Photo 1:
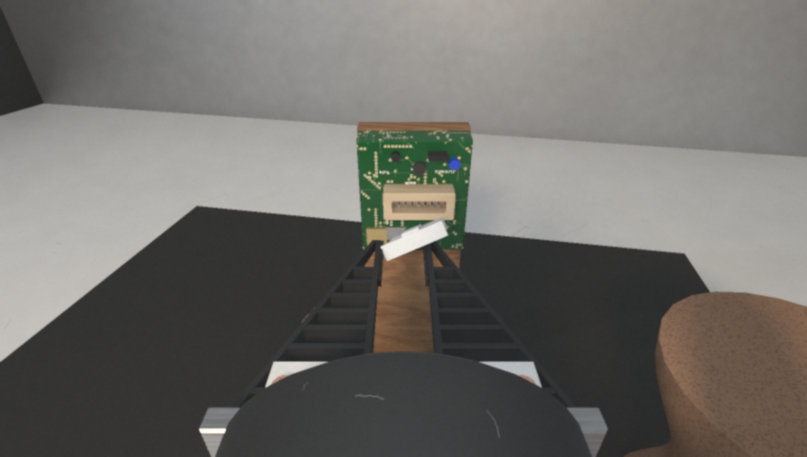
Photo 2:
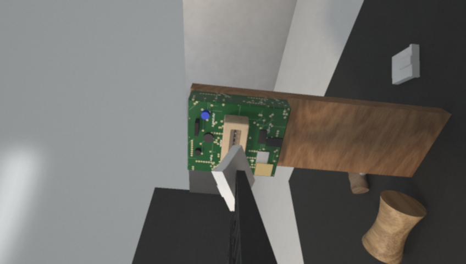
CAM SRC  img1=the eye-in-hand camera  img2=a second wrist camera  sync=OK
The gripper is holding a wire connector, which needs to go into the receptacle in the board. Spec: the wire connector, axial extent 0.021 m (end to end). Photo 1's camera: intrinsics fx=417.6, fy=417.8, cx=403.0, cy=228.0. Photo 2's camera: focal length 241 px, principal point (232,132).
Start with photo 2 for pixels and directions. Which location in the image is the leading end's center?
(244,163)
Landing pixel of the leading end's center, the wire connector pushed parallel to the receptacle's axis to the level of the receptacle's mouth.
(243,149)
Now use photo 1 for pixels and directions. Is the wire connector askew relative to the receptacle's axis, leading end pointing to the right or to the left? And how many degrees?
right, 6 degrees
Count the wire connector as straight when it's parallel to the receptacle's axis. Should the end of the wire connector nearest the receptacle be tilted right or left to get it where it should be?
left
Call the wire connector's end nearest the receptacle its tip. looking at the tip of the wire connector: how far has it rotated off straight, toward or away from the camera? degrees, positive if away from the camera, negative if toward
+25°
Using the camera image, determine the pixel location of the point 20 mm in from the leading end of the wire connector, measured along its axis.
(414,240)
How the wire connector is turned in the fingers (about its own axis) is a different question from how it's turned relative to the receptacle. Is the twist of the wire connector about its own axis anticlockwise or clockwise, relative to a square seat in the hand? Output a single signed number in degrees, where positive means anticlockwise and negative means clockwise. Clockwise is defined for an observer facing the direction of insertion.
24
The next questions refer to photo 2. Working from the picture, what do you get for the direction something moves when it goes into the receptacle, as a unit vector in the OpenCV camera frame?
[0.00, -0.51, 0.86]
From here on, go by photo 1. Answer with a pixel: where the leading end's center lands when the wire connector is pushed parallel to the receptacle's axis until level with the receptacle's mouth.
(418,218)
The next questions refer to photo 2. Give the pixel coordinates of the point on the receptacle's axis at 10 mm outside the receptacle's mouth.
(233,158)
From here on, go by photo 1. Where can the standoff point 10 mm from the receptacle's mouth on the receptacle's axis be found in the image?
(419,218)
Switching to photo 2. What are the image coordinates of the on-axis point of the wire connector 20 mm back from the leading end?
(227,190)
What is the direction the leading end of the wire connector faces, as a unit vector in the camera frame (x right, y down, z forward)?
[0.43, -0.54, 0.72]
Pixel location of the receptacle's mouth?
(233,148)
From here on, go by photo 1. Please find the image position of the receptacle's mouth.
(419,207)
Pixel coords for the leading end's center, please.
(419,233)
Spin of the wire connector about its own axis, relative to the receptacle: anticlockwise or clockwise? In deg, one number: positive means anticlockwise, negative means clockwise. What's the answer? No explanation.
26
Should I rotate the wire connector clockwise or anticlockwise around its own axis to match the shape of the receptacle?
clockwise
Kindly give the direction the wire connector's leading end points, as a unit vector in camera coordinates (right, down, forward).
[0.14, -0.12, 0.98]
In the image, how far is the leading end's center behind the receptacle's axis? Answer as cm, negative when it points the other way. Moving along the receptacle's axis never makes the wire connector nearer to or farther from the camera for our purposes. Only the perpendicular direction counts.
0.57
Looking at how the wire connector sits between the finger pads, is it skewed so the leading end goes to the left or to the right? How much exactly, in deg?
right, 8 degrees
